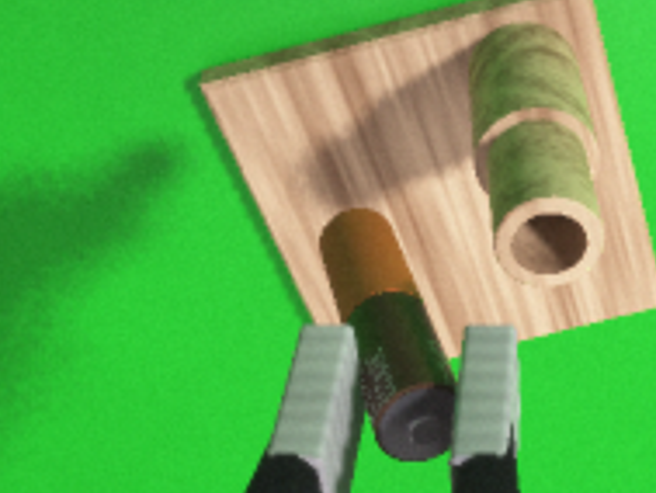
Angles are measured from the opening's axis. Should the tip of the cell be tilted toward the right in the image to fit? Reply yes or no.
yes
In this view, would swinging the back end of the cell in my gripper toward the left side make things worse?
No
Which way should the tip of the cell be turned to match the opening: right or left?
Right
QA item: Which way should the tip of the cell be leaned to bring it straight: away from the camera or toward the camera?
The tip should be leaned 8° toward the camera.
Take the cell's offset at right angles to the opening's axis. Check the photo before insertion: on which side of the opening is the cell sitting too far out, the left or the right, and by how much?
The left, 27.6 mm
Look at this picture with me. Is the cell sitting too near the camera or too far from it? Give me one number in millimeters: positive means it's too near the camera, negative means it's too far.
+4.6 mm
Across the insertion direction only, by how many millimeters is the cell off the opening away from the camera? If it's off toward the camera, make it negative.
-4.6 mm
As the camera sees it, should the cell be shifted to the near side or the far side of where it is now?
the far side
